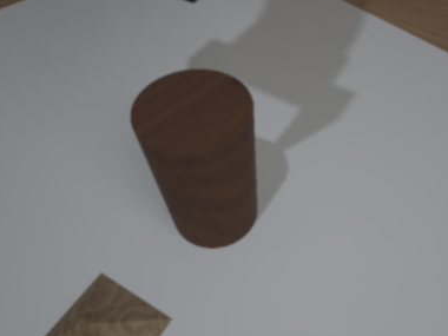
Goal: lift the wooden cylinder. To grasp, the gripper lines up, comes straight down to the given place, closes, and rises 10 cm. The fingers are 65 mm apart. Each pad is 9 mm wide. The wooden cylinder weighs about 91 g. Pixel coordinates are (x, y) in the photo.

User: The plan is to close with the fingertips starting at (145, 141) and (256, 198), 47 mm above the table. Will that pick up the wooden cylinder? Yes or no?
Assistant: Yes
